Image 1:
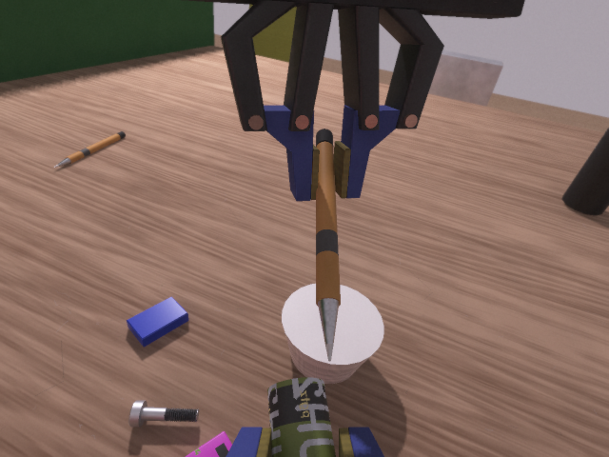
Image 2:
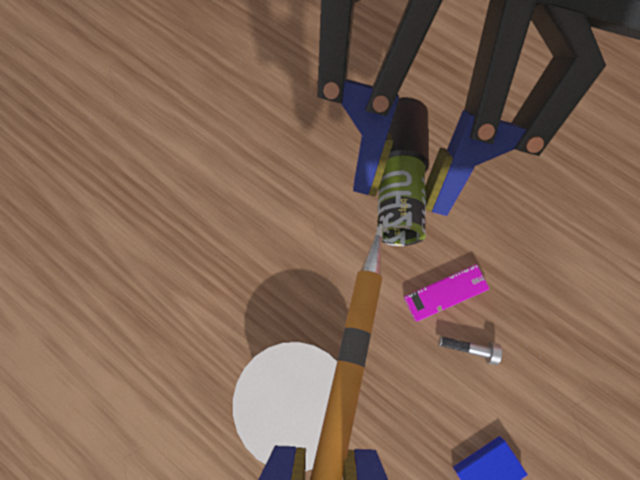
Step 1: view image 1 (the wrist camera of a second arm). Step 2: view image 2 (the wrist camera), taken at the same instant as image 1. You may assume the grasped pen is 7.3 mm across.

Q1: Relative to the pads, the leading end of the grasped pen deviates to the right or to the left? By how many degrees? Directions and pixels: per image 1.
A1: Left, 12°
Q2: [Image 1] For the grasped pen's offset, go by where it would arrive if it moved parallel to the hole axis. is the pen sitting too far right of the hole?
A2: yes
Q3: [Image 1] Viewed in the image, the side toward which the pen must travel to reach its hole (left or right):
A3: Left
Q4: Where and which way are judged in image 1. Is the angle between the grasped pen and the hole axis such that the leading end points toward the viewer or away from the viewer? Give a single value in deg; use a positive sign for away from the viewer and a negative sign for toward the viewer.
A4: -1
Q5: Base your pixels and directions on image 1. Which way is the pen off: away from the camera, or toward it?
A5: toward
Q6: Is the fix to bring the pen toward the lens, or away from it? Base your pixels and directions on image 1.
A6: Away from the lens, 10.4 mm.
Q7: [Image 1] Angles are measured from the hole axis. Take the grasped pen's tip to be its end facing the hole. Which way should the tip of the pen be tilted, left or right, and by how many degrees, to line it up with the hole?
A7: Right, 9 degrees
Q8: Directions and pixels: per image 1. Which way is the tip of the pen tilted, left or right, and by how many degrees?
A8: Left, 9 degrees
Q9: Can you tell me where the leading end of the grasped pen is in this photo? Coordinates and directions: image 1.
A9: (329, 360)
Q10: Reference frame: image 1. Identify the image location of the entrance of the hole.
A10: (296, 386)
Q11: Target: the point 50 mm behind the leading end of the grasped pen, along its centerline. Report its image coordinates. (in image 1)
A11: (326, 218)
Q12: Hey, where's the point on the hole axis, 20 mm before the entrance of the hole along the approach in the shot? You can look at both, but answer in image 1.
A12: (288, 321)
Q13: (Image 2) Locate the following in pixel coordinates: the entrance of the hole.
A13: (400, 236)
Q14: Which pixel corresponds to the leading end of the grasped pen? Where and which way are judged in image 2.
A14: (380, 224)
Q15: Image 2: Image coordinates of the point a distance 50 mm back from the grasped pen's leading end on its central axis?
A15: (343, 396)
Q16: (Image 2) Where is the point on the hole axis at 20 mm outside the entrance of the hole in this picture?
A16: (399, 293)
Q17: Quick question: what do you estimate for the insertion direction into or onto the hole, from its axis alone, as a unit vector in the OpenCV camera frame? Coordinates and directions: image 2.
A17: [0.10, -0.91, 0.39]
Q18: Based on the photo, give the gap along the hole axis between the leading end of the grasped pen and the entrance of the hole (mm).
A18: 2.4 mm
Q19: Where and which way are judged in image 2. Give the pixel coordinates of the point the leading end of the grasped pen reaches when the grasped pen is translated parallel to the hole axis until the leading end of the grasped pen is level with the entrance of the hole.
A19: (381, 217)
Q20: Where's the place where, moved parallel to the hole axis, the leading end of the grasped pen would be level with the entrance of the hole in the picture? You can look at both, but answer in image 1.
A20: (331, 370)
